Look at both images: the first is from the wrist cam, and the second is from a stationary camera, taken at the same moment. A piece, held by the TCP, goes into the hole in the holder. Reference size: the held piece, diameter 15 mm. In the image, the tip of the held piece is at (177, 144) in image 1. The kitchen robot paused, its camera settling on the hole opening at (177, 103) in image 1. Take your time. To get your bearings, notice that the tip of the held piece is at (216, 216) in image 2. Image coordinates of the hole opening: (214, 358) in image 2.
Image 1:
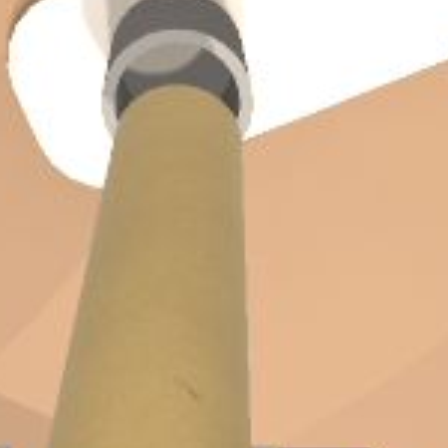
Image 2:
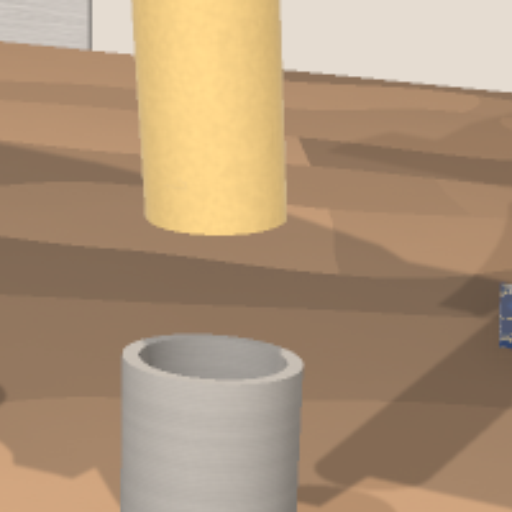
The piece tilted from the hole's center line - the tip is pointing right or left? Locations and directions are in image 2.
right
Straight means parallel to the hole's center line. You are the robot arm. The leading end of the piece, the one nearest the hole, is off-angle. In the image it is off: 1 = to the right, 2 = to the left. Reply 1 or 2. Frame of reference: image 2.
1
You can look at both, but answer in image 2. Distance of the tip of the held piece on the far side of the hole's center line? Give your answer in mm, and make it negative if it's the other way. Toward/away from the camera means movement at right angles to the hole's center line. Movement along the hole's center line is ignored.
-0.3
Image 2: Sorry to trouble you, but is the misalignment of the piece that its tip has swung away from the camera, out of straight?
Yes
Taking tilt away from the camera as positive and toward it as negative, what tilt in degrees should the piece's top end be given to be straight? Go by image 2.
+3°
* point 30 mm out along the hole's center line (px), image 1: (178, 180)
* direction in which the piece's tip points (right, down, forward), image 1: [0.06, -0.32, 0.95]
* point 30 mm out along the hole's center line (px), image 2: (221, 88)
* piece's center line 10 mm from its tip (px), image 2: (212, 124)
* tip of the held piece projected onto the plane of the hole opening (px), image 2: (212, 359)
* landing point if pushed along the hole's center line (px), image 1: (177, 106)
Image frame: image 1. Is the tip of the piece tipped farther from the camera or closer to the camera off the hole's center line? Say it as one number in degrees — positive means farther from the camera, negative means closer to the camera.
-5
